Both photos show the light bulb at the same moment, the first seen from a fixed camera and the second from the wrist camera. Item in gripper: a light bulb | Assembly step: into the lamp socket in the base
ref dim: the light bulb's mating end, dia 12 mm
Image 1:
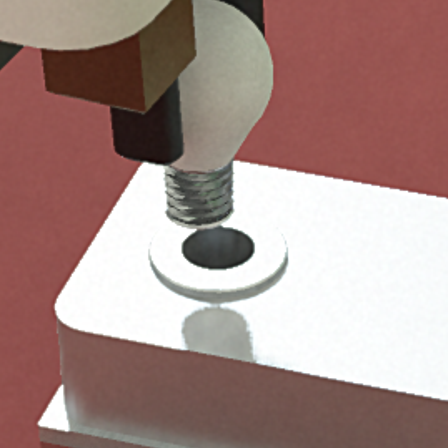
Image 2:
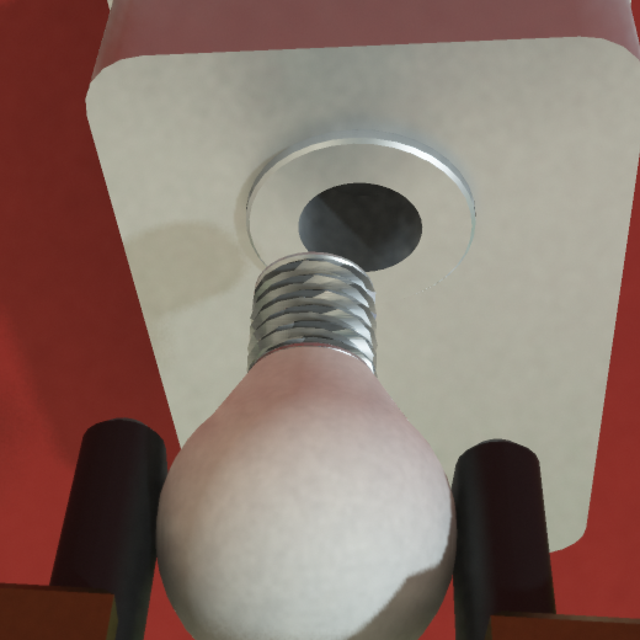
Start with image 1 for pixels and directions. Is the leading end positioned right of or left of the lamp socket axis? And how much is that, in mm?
3.0 mm left

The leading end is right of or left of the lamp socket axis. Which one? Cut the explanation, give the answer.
left

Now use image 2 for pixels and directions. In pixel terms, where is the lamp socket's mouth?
(360, 229)

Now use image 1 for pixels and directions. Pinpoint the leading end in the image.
(199, 211)

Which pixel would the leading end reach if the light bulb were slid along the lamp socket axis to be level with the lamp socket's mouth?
(200, 260)

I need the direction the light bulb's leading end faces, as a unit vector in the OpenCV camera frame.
[-0.05, 0.80, 0.60]

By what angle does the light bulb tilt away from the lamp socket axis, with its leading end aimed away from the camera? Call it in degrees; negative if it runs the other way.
-1

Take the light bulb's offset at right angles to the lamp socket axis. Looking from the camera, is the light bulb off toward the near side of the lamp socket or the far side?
Near side

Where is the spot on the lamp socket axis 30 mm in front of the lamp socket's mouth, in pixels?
(214, 100)

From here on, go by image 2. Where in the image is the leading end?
(314, 291)

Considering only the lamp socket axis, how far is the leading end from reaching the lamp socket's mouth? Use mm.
10.2 mm

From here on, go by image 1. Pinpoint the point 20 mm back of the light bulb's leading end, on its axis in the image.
(197, 109)

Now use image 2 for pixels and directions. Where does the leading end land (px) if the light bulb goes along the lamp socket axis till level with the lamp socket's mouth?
(318, 218)

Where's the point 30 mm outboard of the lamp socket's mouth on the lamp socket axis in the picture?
(353, 472)

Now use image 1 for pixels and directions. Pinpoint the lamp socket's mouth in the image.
(218, 248)

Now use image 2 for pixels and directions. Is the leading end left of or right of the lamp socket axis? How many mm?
4.3 mm left

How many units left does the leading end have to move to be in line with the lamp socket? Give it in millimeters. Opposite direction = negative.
-4.3
